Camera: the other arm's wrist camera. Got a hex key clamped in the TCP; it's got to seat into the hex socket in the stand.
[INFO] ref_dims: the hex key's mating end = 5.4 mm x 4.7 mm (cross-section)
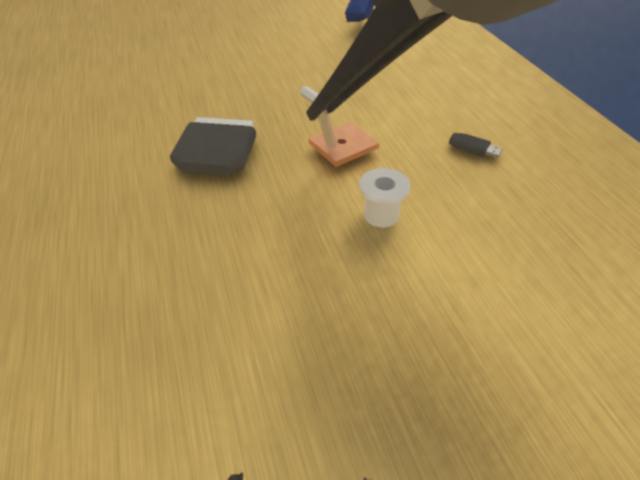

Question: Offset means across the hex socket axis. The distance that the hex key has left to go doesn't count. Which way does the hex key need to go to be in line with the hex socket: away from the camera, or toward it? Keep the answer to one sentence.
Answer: It needs to go away from the camera.
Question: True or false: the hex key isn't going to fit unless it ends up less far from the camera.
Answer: False
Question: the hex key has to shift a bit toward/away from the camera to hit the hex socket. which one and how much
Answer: away, 7.7 mm
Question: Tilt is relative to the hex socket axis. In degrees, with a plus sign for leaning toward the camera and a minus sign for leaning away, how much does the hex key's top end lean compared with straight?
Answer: +11°
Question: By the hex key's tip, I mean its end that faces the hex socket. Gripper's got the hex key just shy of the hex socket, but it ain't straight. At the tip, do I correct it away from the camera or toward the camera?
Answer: Toward
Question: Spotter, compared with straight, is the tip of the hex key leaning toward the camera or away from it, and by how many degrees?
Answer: Away from the camera, 11°
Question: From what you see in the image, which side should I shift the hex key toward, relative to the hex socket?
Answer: The right
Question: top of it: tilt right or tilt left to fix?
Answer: right
